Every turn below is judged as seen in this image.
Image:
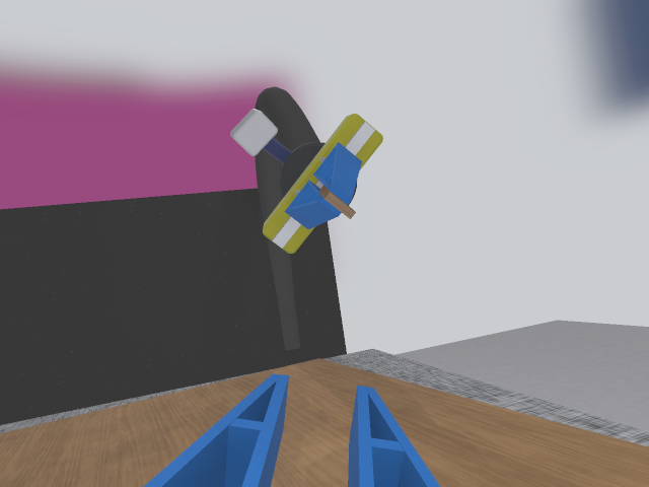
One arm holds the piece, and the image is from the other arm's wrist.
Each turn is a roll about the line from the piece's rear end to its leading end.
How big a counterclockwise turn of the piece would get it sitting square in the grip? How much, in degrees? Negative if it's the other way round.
0
